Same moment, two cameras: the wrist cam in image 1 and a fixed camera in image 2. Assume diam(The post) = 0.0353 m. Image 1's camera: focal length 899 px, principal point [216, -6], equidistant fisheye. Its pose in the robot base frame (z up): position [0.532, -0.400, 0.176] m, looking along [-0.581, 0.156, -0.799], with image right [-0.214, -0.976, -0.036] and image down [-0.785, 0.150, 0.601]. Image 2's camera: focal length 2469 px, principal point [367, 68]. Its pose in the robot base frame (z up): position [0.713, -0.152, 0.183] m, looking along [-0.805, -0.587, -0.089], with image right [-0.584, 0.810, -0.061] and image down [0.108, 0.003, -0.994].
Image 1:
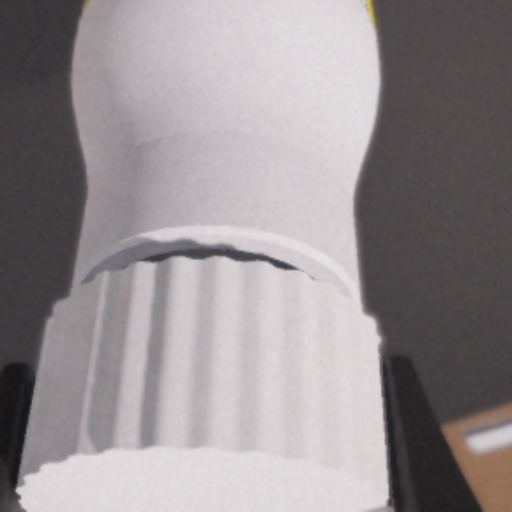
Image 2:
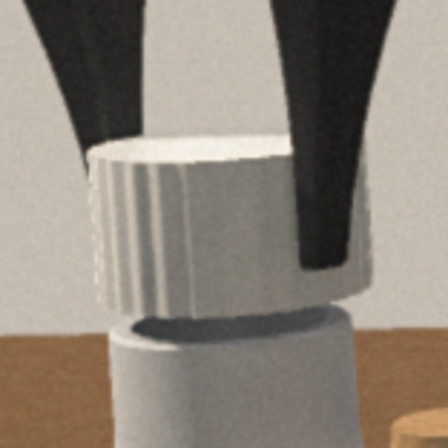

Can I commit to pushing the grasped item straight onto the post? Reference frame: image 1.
No. Shift the grasped item 1.4 mm toward the camera. Then slide it straight on.
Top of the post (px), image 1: [215, 318]
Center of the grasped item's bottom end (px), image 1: [212, 353]
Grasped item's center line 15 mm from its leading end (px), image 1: [206, 466]
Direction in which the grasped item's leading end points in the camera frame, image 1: [0.04, -0.60, 0.80]
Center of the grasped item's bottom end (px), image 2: [236, 290]
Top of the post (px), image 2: [230, 320]
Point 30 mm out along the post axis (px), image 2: [216, 114]
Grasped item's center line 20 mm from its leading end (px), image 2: [227, 153]
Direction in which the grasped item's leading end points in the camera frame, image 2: [0.06, 0.99, 0.09]
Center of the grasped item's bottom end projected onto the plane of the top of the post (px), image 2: [238, 318]
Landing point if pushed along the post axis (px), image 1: [213, 324]
